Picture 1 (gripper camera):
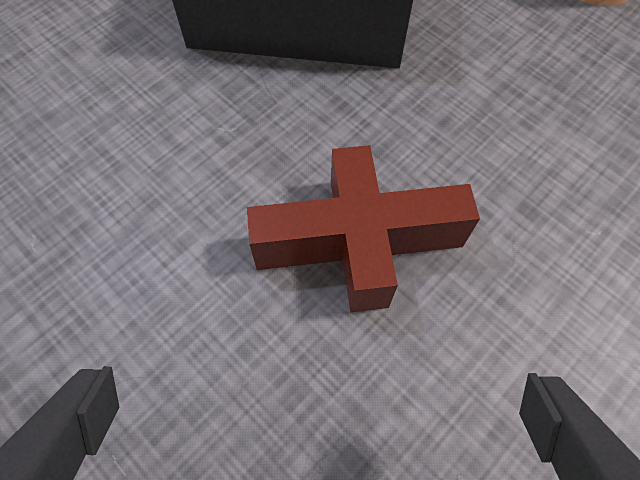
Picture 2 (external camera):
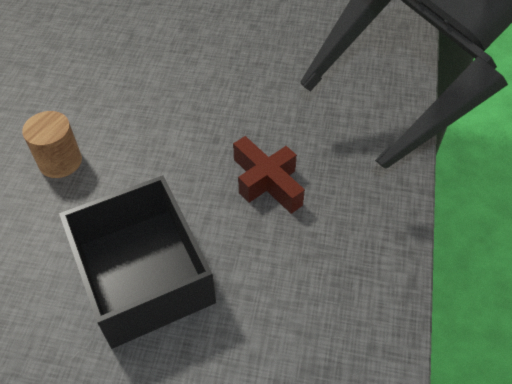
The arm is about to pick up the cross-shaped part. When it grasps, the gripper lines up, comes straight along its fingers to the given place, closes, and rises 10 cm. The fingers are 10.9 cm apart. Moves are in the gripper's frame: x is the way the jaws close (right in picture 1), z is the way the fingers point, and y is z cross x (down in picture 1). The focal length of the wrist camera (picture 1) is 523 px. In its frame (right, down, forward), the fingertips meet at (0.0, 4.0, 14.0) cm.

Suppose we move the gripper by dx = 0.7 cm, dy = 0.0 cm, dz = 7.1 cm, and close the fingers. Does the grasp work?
Yes.

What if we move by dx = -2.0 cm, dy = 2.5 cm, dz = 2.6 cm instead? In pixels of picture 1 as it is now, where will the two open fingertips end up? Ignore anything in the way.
(96, 392) and (422, 397)

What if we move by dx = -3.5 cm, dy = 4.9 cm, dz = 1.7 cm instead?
(52, 467) and (375, 472)

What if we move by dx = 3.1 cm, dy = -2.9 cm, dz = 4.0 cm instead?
(245, 229) and (593, 234)
